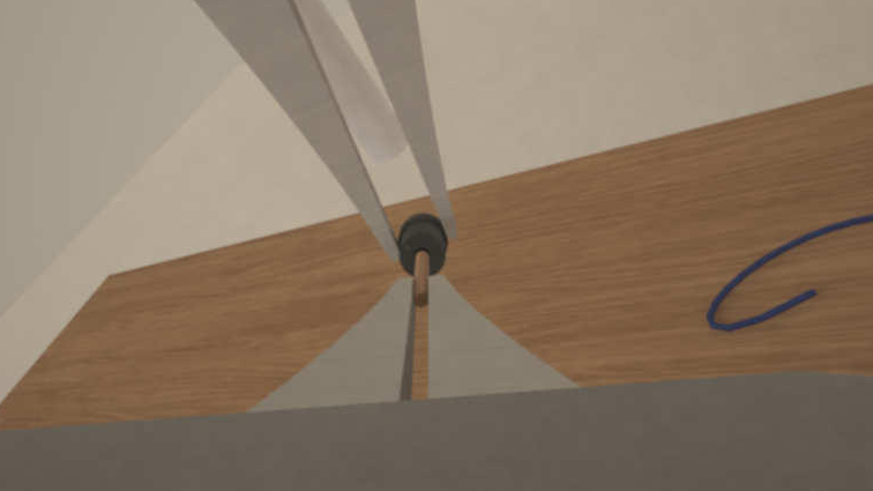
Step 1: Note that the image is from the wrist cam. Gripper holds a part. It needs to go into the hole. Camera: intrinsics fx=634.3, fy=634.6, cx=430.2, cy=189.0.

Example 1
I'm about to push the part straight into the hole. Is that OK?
Yes. It's lined up and straight, so slide it straight in.
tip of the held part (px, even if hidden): (422,256)
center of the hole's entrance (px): (422,256)
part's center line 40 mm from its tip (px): (421,289)
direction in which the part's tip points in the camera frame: [-0.01, -0.10, 0.99]
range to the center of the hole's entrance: 20.5 cm
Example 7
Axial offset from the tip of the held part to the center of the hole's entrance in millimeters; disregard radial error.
Can't tell exactly when looking along the axis: about 0 to 8 mm. A look from the side would help.
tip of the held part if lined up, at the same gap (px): (422,256)
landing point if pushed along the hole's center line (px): (422,256)
